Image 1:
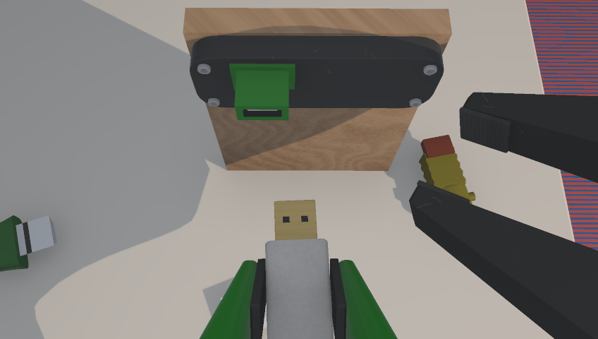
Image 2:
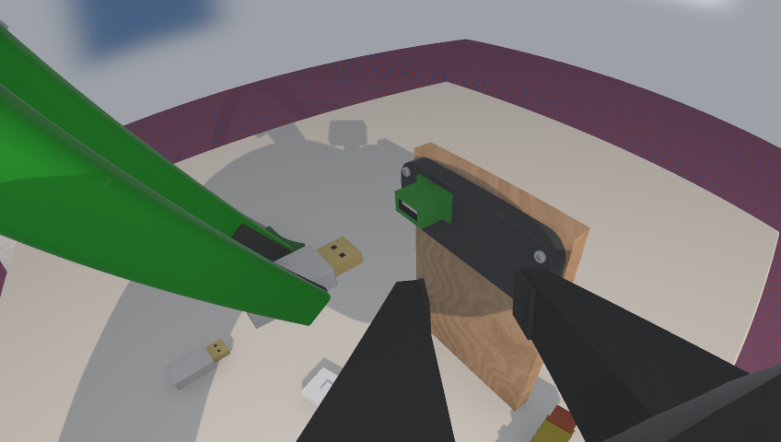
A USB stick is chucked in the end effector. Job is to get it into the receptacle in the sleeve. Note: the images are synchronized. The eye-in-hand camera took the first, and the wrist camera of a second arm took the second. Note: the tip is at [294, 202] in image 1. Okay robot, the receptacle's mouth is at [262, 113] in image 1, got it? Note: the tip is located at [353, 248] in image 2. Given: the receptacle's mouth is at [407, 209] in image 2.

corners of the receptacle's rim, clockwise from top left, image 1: [242, 109], [281, 109], [281, 117], [243, 116]
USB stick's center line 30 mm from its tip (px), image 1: [299, 307]
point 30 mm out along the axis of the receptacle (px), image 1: [259, 201]
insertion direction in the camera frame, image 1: [0.00, -0.93, 0.38]
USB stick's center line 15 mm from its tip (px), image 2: [315, 268]
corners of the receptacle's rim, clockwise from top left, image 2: [398, 198], [417, 211], [417, 222], [398, 208]
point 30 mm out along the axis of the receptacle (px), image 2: [341, 239]
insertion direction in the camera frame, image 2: [0.82, -0.37, 0.44]
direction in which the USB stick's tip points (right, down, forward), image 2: [0.79, -0.40, 0.46]
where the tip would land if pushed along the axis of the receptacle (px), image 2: [424, 215]
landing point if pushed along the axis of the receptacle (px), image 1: [294, 109]
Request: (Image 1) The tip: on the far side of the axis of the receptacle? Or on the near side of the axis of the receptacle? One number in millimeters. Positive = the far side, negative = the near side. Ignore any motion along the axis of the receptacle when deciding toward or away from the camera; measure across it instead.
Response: -3
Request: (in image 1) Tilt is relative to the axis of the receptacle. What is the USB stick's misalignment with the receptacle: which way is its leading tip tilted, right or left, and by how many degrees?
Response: Left, 2.4 degrees
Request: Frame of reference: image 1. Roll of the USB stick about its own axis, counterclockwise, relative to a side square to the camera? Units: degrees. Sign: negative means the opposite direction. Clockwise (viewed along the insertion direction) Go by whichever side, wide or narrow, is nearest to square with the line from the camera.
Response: -0.8
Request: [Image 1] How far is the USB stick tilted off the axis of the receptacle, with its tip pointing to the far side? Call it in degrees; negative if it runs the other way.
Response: -1.0
